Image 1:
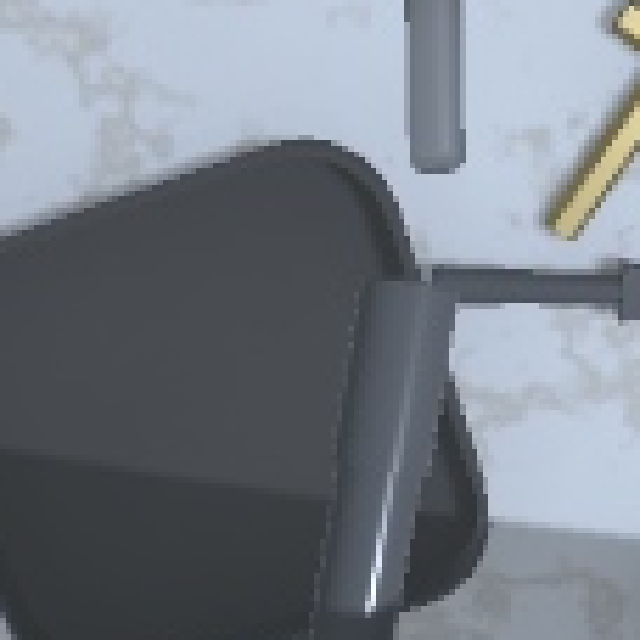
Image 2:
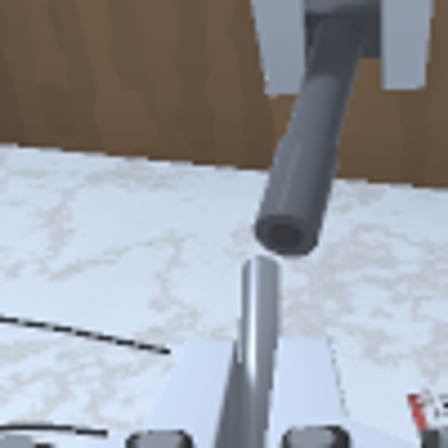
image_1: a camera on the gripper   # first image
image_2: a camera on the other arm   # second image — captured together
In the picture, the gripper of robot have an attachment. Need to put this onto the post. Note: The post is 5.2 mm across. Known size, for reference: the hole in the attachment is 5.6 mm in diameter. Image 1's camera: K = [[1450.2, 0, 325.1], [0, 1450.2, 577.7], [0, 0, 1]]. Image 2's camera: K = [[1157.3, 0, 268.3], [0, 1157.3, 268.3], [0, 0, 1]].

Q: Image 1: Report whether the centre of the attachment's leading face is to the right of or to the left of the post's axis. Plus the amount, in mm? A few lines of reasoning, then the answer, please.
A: Leading end at [410, 285], post at [437, 170]
Gap along the axis ≈ 9.7 mm
Pushed straight on, it lands at [407, 183]
Its miss has a component of 30.0 px left
Scale that way ≈ 10.56 px/mm
Offset = 30.0 / 10.56 = 2.8 mm
=> Left, 2.8 mm

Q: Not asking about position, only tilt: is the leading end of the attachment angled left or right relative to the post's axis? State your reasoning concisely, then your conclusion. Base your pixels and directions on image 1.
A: Leading end at [410, 285]
30 mm back along its center line: [360, 587]
If it were straight, that would be at [417, 592]
The difference has a component of 57.7 px left
At about 10.09 px/mm, that's 57.7 / 10.09 = 5.7 mm
Its tail end leans asin(5.7 / 30) = 11° that way, so its leading end points right
=> Right

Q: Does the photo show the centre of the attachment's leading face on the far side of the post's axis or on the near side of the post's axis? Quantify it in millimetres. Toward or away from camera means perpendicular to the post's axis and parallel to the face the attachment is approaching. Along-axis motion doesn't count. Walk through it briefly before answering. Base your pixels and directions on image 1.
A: Image 1: leading end at [410, 285], post at [437, 170]
Image 2: leading end at [285, 236], post at [261, 263]
Let g be the gap along the axis, d the offset away from image 1's camera, and s the offset to the right in image 1
s ≈ -2.8 mm
In image 1 it looks 10.6 mm out along the axis: 0.98 g + 0.2 d = 10.6
In image 2 it looks 4.1 mm out along the axis: 0.76 g - 0.65 d - 0.07 s = 4.1
Solving: g = 9.7 mm, d = 5.4 mm
=> Far side, 5.4 mm
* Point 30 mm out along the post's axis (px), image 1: [444, 493]
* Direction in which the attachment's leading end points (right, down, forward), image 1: [0.16, -0.98, -0.10]
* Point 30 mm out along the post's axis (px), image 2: [265, 117]
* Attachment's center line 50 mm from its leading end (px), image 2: [342, 28]
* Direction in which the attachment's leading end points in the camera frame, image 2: [-0.21, 0.74, -0.64]
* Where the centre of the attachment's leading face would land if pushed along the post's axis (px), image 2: [285, 287]
